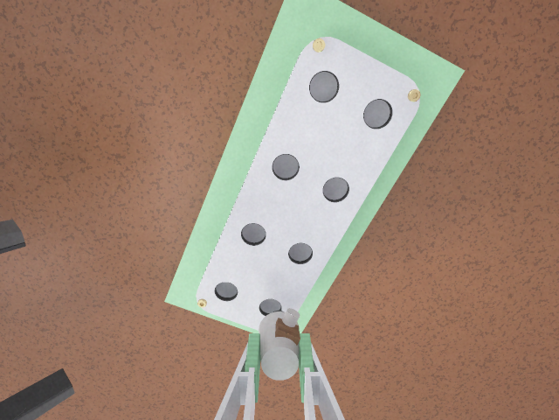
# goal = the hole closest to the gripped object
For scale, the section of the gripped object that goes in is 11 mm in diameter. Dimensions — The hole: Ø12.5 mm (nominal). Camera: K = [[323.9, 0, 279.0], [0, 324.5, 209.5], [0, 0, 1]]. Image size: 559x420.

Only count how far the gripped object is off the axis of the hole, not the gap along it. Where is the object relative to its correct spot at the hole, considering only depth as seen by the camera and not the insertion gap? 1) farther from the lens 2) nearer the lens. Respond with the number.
2
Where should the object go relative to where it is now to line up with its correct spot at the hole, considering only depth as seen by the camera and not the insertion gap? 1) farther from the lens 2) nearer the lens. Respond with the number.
1
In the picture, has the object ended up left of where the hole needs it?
No
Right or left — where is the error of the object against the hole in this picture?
Right
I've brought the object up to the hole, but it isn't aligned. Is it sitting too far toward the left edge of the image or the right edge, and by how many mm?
The right edge, 4.8 mm
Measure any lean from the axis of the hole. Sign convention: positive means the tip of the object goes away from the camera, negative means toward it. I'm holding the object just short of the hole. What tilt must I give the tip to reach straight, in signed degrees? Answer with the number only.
-11
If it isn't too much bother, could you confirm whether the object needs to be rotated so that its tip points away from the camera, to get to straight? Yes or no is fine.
No
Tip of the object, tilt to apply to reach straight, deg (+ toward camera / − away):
11°
